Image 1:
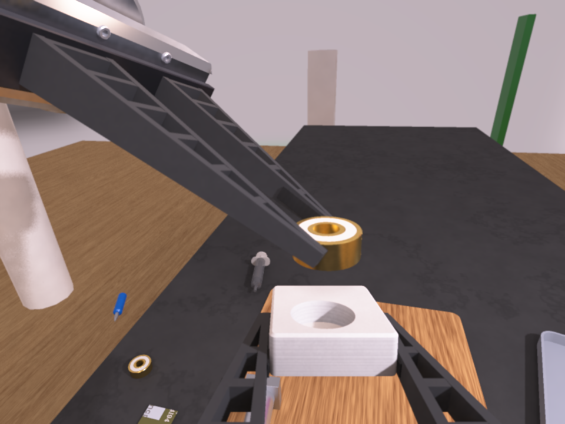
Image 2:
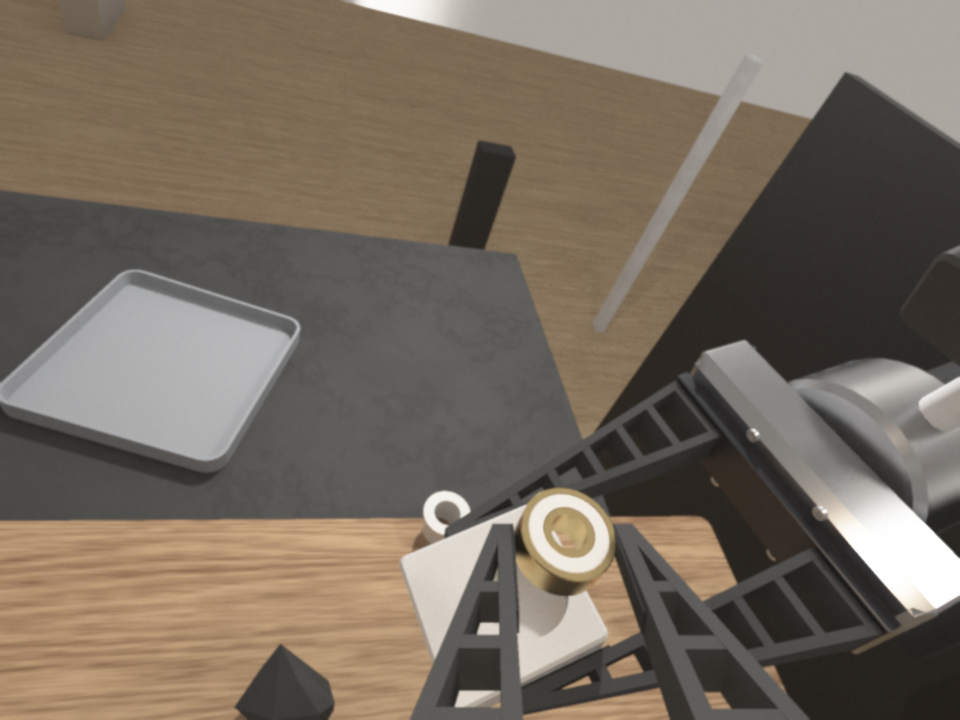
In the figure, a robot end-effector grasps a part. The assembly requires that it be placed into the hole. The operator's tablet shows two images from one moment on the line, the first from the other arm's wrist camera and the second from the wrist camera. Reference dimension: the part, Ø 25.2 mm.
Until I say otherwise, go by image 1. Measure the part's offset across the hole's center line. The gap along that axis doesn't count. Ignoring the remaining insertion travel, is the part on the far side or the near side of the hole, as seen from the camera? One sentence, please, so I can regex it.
It is on the near side.
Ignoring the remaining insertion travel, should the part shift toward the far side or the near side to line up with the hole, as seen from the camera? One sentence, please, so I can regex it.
It should shift toward the far side.
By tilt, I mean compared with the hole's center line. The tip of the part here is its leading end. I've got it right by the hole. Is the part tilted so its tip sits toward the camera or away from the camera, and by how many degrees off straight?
Tip away from the camera, 12°
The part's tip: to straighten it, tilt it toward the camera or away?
Toward, by 12°.
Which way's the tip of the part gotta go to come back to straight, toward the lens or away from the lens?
Toward
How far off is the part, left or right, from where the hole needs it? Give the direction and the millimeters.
0.9 mm right
